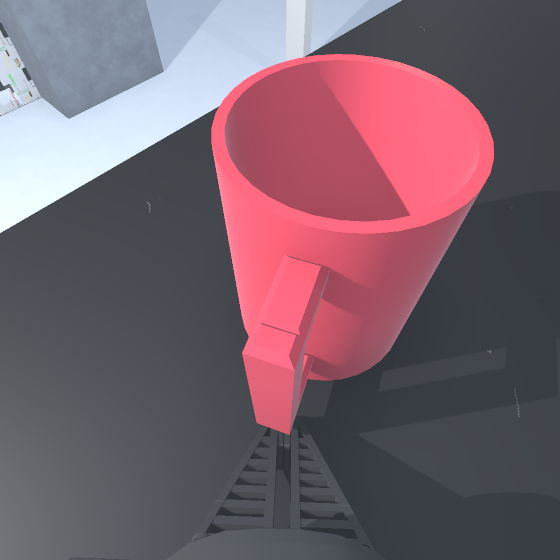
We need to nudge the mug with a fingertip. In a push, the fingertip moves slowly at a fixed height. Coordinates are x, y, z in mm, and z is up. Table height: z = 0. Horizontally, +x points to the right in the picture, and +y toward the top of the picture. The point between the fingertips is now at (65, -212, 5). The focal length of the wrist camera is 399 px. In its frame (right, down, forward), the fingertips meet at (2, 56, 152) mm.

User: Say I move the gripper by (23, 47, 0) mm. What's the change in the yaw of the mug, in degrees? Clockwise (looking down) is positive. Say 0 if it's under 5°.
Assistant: -11

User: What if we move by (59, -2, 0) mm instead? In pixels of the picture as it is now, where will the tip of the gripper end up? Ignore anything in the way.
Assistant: (440, 431)

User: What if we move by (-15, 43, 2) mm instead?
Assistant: (249, 324)

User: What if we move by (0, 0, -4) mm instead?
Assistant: (284, 430)

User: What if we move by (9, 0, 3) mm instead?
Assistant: (307, 425)

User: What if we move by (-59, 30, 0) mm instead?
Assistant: (143, 353)
